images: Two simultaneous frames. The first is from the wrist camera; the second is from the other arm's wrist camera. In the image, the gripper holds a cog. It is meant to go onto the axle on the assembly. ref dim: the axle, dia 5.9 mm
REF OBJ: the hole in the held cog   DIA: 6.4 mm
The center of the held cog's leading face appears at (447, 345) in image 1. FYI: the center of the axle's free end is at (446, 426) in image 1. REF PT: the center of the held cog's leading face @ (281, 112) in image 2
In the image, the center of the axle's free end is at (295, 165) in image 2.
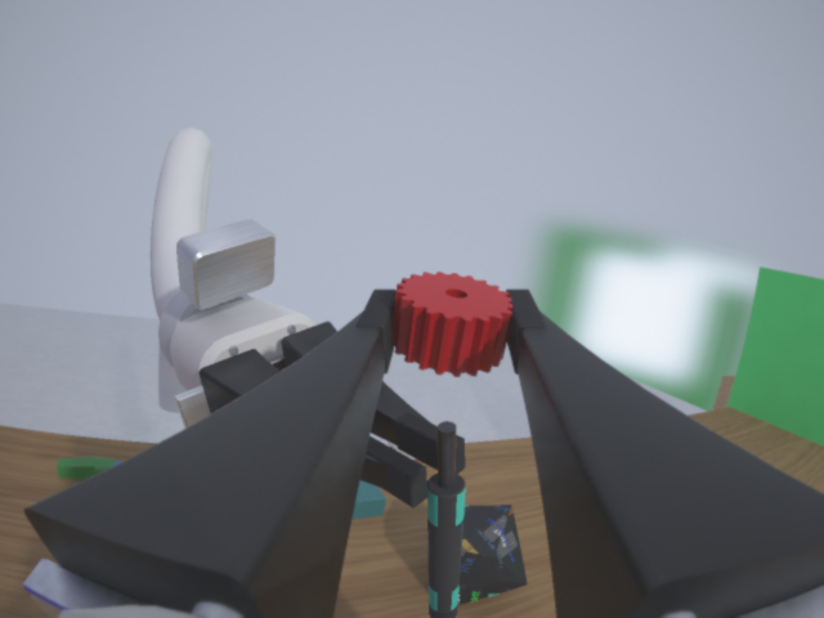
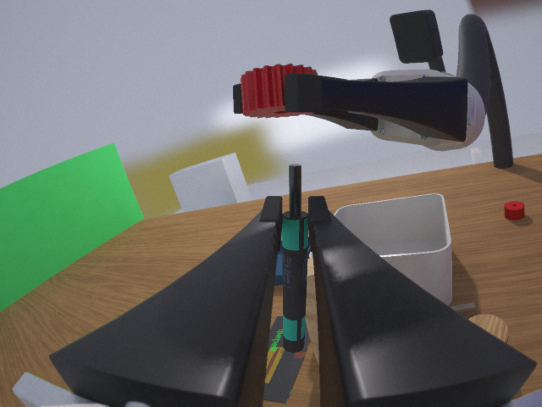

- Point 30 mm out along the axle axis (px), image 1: (447, 338)
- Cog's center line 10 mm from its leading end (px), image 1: (452, 315)
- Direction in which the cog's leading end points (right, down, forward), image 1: [-0.12, 0.90, 0.42]
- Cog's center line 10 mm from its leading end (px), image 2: (280, 90)
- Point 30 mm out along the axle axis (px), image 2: (294, 99)
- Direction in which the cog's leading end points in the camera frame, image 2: [0.07, 0.99, 0.15]
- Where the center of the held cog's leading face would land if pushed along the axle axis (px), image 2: (282, 167)
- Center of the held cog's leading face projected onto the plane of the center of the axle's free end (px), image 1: (447, 413)

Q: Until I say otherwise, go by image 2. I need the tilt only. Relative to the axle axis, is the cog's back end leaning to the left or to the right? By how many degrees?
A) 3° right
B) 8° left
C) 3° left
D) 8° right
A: C

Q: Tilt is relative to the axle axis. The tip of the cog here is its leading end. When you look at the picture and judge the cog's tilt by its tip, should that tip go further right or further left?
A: The tip should go further left.

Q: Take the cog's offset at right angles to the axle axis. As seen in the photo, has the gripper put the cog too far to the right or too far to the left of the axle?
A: It has put it too far to the left.

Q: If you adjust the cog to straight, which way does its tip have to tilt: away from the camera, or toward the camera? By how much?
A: Away from the camera, 9 degrees

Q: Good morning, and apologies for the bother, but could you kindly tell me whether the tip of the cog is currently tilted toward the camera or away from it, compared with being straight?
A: Toward

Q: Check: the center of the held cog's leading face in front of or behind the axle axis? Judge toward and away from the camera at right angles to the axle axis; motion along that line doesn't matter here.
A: In front

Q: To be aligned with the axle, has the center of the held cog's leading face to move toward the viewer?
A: No
